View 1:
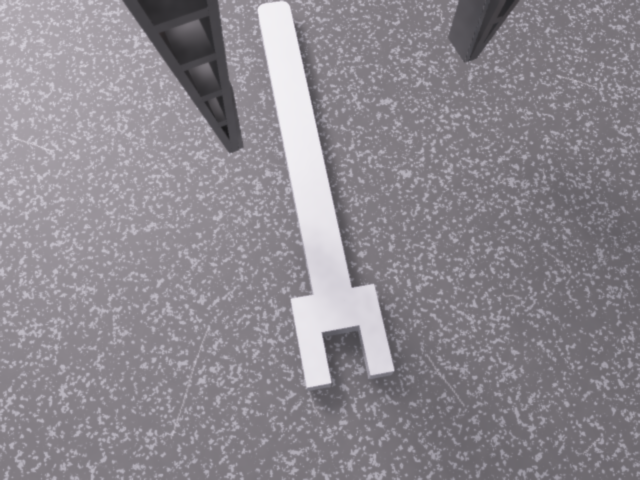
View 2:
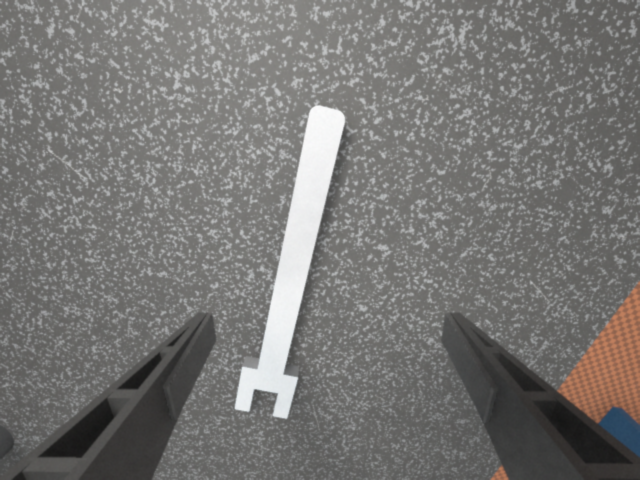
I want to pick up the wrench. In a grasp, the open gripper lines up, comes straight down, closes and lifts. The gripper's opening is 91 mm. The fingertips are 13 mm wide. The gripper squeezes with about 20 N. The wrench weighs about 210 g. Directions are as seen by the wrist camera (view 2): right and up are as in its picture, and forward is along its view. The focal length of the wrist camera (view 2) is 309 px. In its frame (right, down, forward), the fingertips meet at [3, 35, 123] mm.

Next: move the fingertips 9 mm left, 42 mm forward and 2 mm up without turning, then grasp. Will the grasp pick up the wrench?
Yes

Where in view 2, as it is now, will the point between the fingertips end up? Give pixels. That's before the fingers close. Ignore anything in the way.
[308, 301]

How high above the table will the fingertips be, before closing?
5 mm

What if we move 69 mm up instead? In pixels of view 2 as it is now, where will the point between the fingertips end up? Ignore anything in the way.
[327, 153]

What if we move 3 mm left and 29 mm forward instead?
[320, 309]

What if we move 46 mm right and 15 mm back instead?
[459, 339]

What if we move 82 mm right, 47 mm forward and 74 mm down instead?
[474, 436]

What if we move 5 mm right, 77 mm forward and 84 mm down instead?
[333, 422]

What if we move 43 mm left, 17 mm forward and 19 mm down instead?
[231, 357]
